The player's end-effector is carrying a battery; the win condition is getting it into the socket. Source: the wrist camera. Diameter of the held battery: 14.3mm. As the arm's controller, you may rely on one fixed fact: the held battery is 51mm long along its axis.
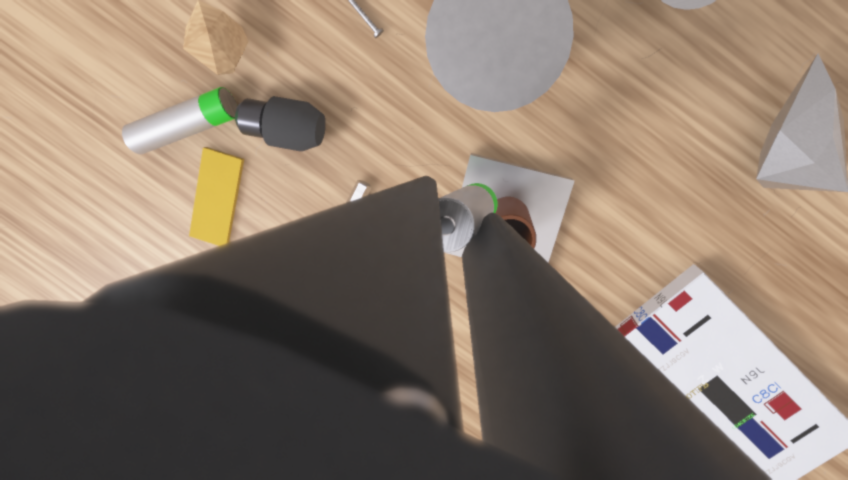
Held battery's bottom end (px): [477, 203]
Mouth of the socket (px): [510, 239]
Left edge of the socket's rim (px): [489, 238]
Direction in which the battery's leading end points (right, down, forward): [0.25, -0.18, 0.95]
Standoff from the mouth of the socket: 0.75 cm
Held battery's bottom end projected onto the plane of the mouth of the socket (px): [477, 199]
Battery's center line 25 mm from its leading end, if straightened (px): [474, 220]

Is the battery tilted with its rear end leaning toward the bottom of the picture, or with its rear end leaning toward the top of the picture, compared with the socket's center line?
Up

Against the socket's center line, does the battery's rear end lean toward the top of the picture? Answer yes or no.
Yes

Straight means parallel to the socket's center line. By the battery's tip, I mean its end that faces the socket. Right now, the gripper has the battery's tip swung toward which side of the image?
Right

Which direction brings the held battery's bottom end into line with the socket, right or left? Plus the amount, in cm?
1.25 cm right

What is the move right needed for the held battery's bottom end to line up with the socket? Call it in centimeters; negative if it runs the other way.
1.25

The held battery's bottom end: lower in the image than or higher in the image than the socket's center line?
Higher

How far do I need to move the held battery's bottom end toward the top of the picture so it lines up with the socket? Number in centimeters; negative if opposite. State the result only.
-1.47
